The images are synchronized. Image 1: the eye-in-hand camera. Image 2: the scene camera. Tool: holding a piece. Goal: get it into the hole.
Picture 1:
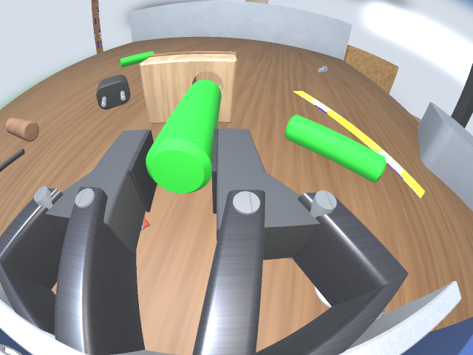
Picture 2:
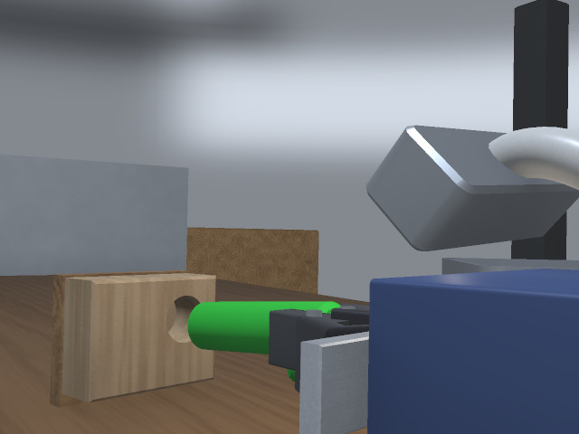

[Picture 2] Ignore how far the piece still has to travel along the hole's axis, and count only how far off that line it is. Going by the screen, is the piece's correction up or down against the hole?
The correction is up on the screen.
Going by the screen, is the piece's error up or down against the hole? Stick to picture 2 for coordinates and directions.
The error is down on the screen.
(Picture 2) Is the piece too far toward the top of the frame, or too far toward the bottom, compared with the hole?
Too far toward the bottom
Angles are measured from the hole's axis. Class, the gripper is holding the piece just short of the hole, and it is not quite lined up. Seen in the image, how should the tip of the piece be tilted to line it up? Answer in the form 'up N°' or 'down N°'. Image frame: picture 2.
up 4°
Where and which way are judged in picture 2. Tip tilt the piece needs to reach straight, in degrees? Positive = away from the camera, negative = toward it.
-3°
